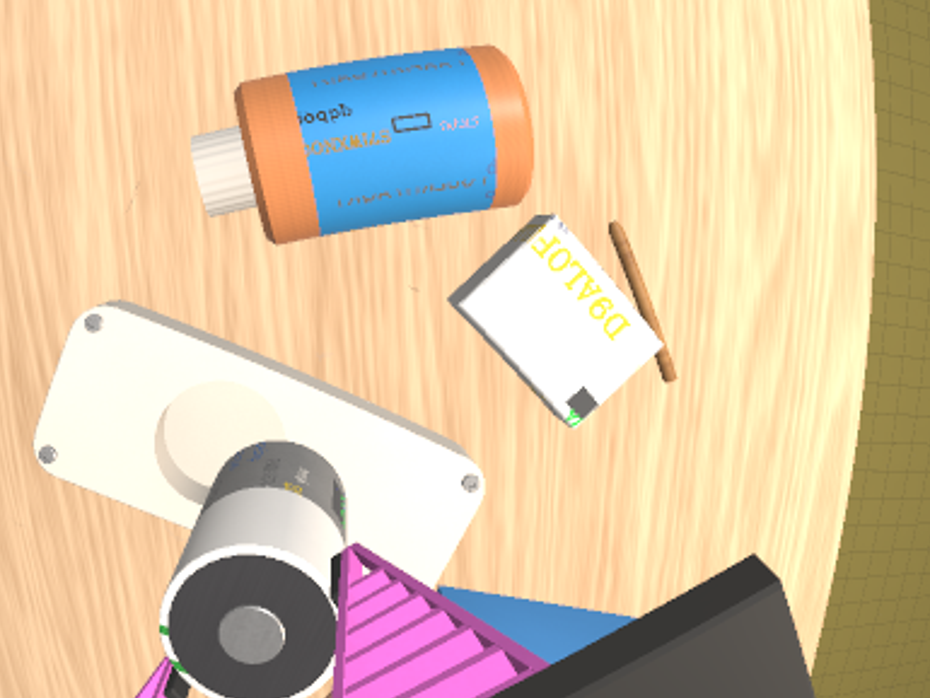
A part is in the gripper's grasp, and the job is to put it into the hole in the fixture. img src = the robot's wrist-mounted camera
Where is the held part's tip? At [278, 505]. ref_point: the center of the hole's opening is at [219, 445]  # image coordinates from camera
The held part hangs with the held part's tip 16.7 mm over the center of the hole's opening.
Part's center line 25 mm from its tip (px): [269, 547]
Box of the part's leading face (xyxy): [210, 439, 346, 566]
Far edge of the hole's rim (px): [209, 506]
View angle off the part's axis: 22 degrees
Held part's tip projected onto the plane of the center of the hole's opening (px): [279, 484]
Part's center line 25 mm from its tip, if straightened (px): [276, 543]
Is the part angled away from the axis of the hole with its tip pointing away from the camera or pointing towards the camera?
Towards
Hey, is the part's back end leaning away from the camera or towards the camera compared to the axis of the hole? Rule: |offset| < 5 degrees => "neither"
neither
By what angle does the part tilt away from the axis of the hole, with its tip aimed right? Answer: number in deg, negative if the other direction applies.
3
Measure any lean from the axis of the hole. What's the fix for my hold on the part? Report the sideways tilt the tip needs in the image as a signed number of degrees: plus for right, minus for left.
-3°
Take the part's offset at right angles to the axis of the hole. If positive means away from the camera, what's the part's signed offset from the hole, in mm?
+7.5 mm
